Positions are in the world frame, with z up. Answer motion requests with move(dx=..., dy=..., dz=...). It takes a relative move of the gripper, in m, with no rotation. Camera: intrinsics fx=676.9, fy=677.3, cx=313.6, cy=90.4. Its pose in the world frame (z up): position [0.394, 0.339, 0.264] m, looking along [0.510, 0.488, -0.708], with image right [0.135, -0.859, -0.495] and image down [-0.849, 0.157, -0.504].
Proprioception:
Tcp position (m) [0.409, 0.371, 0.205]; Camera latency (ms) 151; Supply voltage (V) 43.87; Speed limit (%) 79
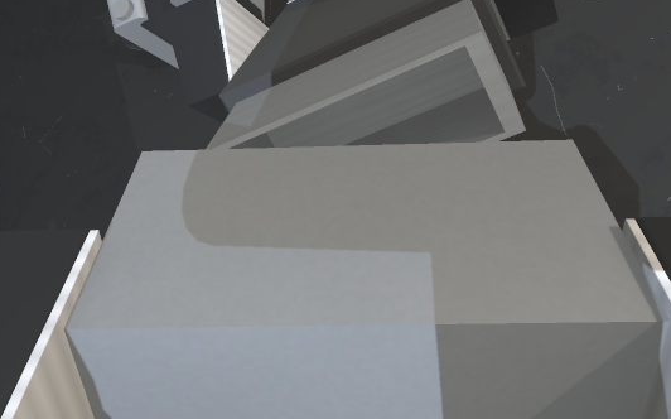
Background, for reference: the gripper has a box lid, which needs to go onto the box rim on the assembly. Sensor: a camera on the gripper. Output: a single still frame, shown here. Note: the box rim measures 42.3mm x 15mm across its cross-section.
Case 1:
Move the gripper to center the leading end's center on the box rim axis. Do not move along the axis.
move(dx=0.000, dy=0.001, dz=0.001)
